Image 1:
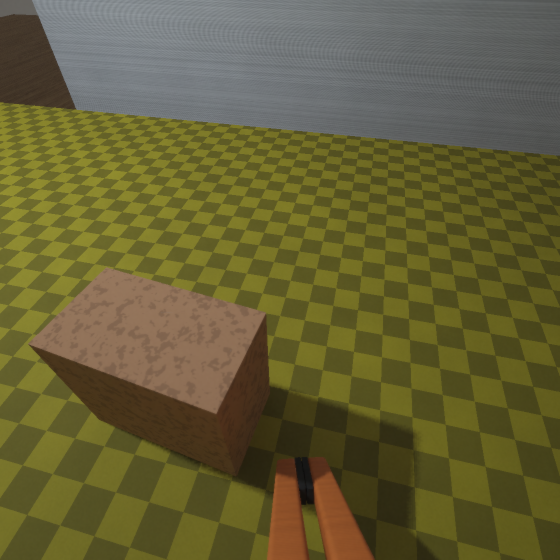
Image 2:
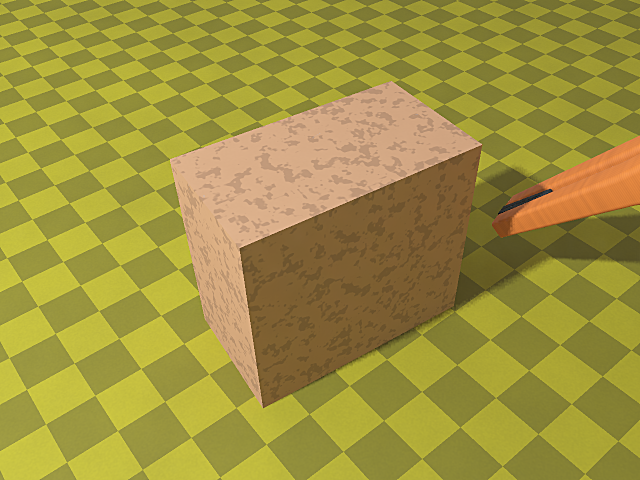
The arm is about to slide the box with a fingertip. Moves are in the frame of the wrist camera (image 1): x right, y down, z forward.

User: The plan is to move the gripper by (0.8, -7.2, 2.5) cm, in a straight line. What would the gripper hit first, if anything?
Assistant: Nothing

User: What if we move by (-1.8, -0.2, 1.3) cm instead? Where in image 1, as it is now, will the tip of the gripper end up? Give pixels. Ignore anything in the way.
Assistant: (257, 443)

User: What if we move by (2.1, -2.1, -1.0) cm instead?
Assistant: (361, 421)
